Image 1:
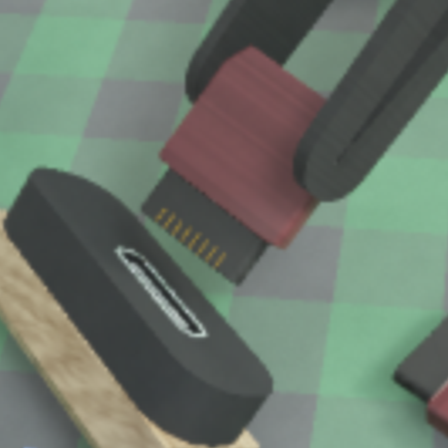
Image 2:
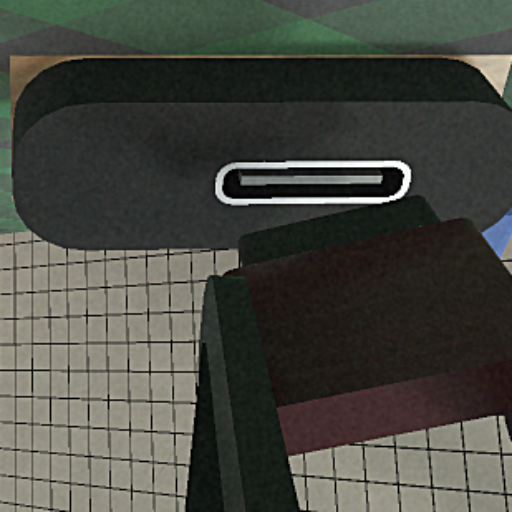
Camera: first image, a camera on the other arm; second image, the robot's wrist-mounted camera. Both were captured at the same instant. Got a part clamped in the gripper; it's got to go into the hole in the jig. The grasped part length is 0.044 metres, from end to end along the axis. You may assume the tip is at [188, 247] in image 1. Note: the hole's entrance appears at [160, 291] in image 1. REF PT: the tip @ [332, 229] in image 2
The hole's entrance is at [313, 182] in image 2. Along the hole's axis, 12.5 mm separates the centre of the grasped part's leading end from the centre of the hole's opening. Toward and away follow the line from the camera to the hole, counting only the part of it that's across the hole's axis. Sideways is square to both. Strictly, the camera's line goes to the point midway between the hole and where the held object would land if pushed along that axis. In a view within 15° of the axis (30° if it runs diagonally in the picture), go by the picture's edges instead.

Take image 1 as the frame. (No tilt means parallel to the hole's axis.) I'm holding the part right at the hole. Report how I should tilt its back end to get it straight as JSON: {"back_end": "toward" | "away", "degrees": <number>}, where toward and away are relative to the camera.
{"back_end": "toward", "degrees": 13}
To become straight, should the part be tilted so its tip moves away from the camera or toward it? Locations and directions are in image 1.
It should be tilted so its tip moves away from the camera.
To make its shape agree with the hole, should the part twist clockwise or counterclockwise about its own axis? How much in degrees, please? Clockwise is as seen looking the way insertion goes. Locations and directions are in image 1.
clockwise, 17°
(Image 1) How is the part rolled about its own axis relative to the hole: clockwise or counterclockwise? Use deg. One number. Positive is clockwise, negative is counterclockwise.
-17
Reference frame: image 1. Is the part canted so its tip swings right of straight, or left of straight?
Left
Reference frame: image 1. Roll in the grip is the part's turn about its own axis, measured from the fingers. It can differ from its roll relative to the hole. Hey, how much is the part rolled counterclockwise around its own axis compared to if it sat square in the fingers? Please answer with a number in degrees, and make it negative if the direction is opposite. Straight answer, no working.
18
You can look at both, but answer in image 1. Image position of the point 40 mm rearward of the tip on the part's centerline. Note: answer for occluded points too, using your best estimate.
[295, 100]
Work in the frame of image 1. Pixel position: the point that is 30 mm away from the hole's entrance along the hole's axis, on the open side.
[229, 183]
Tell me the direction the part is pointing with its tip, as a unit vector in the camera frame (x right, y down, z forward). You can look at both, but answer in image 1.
[-0.60, 0.80, 0.08]
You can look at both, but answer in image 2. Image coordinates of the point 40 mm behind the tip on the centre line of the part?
[397, 385]
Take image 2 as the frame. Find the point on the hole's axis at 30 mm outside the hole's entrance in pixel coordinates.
[367, 309]
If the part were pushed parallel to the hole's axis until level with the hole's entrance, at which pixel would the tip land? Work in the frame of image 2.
[312, 181]
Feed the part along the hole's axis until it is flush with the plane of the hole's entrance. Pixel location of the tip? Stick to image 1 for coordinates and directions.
[160, 291]
